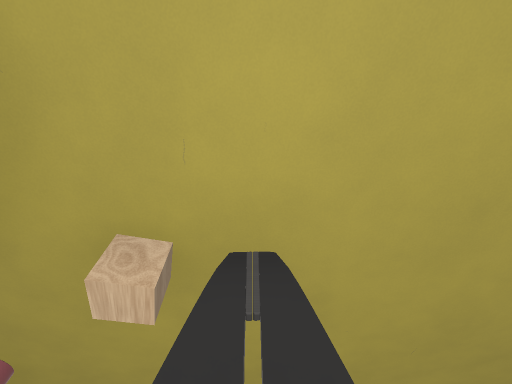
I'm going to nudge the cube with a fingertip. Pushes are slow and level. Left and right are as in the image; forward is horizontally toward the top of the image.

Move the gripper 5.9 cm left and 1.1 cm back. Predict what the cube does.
It slides, and turns counterclockwise by about 70° (seen from above).

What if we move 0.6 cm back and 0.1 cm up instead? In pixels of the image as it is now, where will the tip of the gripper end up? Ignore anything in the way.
(252, 266)
